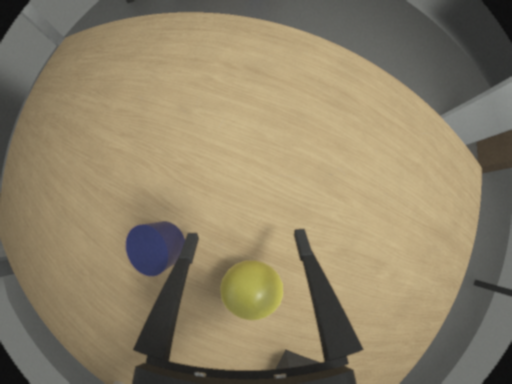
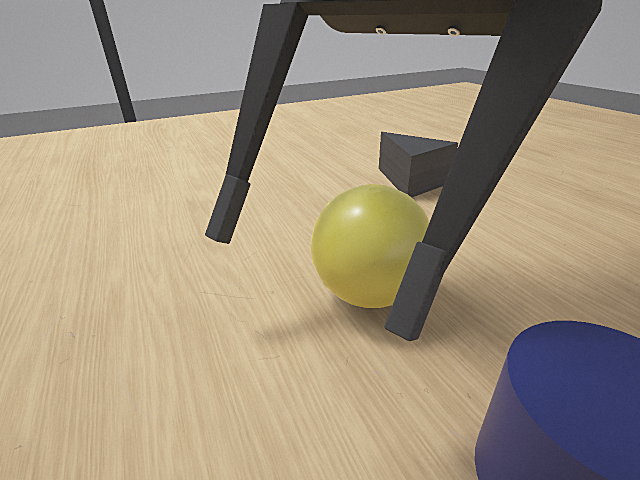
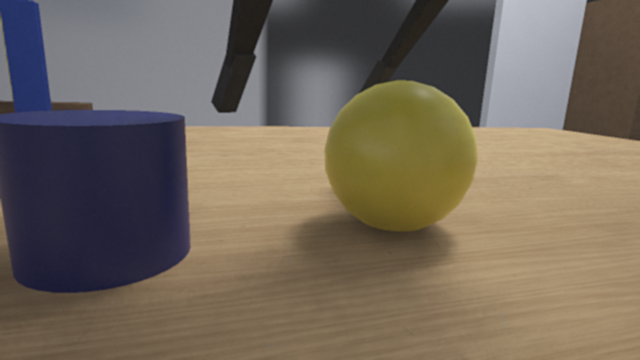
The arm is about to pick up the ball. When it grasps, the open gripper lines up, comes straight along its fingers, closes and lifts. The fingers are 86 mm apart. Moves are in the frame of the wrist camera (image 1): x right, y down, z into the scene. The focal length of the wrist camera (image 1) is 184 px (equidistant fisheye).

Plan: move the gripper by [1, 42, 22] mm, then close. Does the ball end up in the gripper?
Yes.
